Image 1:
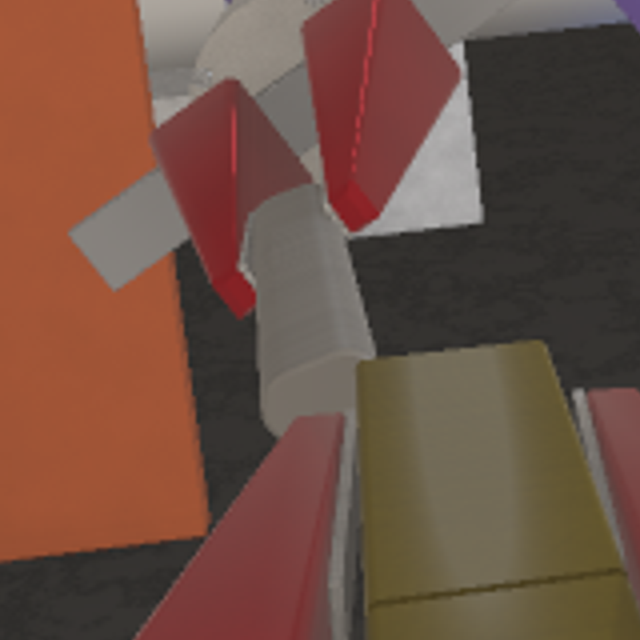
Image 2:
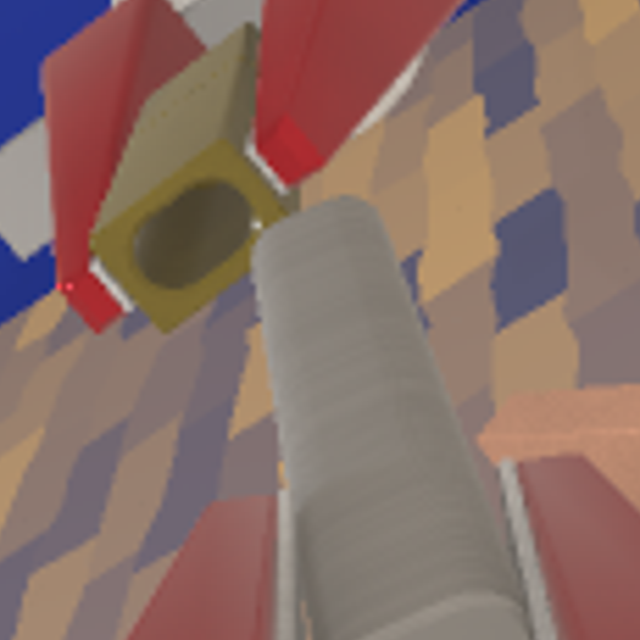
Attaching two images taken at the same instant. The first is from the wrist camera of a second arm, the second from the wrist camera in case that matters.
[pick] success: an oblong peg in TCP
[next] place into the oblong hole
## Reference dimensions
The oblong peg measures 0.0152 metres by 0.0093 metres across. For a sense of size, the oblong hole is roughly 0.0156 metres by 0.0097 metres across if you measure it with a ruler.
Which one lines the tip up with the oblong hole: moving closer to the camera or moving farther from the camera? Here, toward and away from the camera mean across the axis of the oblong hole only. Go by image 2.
Farther
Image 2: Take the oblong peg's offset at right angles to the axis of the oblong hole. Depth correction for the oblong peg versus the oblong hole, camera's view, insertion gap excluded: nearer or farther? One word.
farther
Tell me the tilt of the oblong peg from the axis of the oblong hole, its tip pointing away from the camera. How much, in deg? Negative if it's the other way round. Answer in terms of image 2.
0
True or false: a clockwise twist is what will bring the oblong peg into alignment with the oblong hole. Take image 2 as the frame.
False
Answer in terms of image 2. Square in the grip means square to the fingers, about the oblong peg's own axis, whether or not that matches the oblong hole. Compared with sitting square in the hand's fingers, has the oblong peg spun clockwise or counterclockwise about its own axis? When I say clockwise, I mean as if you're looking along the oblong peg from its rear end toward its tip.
Counterclockwise
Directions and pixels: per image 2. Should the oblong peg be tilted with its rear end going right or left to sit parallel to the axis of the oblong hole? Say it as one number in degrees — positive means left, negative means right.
+6
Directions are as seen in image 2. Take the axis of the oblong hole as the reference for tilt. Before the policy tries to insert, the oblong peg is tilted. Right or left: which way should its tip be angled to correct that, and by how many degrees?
Right, 6 degrees
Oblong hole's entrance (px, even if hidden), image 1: (455, 413)
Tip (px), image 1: (322, 397)
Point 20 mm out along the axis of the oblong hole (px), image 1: (440, 337)
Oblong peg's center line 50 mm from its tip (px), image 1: (303, 275)
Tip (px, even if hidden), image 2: (318, 245)
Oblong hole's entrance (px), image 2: (193, 237)
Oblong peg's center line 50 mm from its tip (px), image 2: (369, 438)
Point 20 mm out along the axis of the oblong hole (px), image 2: (179, 294)
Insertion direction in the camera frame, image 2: [-0.06, -0.14, 0.99]
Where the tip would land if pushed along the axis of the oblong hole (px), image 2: (320, 195)
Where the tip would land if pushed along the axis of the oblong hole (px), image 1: (321, 476)
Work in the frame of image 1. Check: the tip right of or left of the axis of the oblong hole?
Left
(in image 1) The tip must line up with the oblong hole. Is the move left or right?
Right
